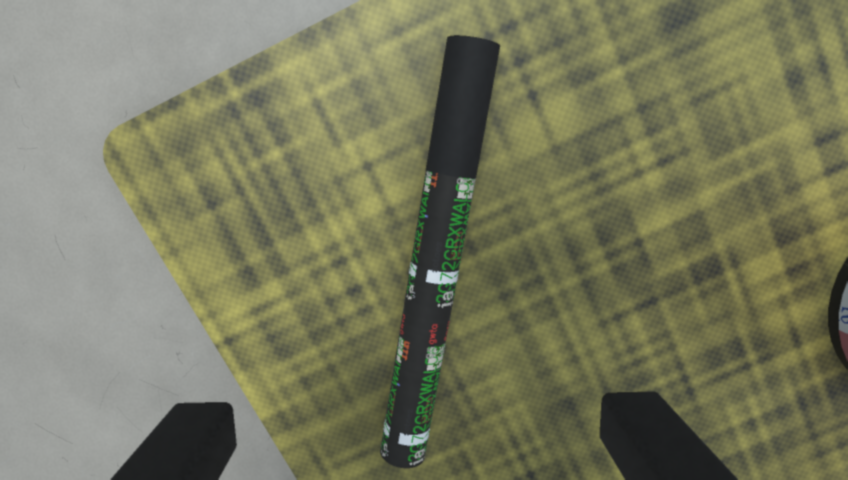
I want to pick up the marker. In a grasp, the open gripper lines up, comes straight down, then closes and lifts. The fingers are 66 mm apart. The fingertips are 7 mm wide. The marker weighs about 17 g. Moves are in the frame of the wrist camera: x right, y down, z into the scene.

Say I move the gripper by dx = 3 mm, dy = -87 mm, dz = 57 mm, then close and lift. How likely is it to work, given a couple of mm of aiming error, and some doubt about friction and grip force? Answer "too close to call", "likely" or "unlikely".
too close to call

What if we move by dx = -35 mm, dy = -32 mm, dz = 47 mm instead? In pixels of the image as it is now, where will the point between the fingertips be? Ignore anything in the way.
[291, 242]
